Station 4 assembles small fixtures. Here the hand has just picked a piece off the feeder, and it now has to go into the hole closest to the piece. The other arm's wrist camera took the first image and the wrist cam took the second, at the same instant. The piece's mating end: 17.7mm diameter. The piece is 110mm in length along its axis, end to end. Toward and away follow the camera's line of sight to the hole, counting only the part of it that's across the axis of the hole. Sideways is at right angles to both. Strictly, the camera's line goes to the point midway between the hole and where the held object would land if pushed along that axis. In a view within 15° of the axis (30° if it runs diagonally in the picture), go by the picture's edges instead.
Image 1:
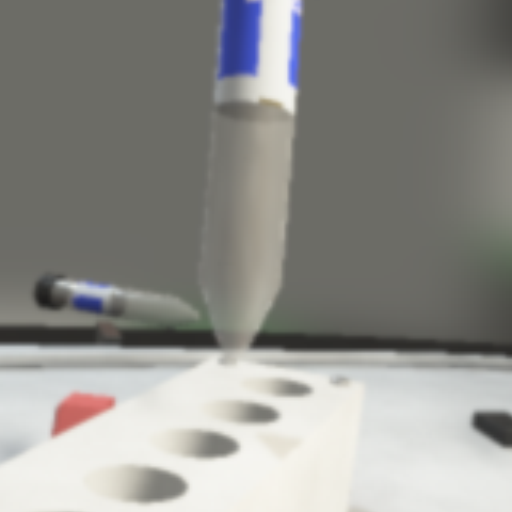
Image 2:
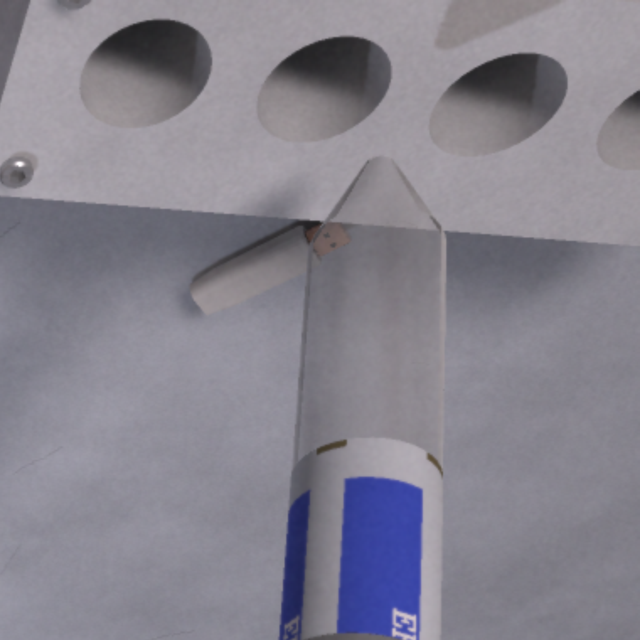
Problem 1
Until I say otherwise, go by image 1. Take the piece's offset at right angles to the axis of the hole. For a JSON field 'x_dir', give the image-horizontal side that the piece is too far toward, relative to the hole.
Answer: left

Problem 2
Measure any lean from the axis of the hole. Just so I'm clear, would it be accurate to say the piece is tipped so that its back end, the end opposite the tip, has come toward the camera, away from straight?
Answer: No

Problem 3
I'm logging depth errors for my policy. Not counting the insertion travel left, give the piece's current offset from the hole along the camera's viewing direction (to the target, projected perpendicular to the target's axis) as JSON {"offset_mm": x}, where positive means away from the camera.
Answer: {"offset_mm": -5}

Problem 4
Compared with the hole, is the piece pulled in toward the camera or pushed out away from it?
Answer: Pulled in

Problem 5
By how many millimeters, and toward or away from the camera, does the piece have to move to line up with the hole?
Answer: 5 mm away from the camera.
